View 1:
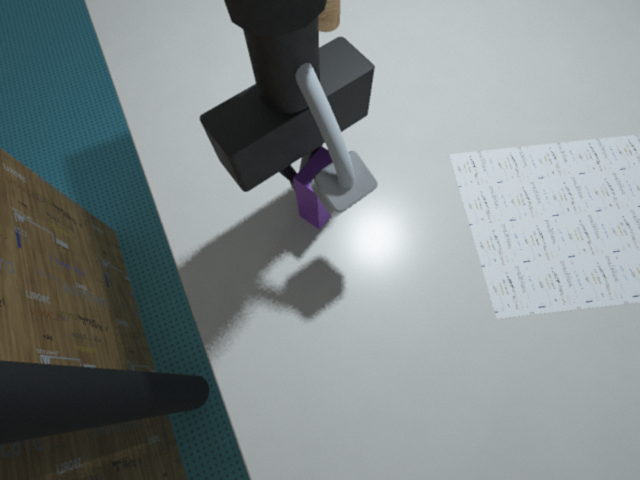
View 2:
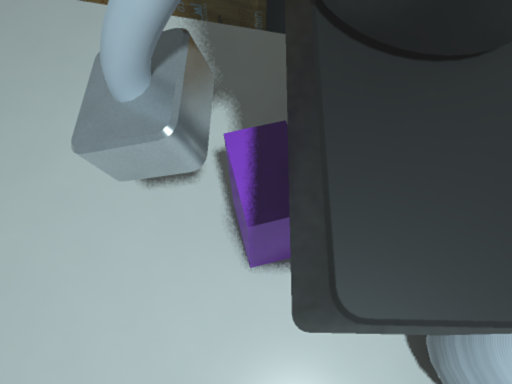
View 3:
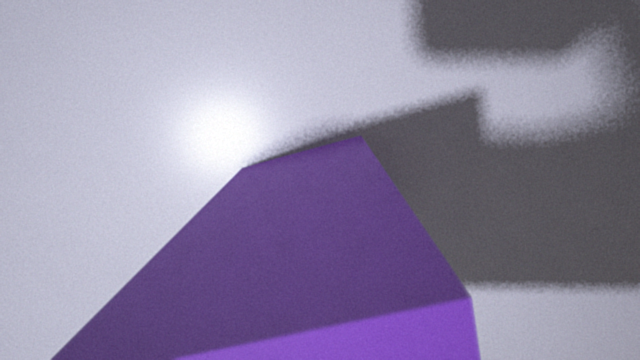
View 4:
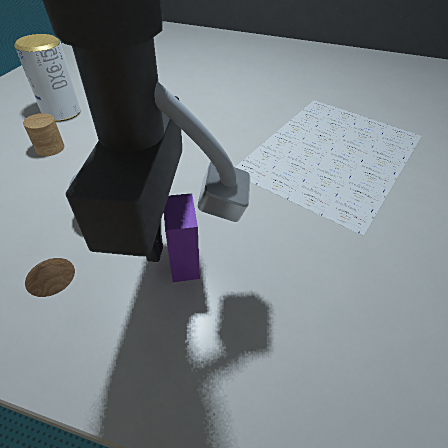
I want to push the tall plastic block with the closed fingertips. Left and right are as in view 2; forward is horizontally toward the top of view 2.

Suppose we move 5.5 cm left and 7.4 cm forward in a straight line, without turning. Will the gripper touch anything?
Yes.
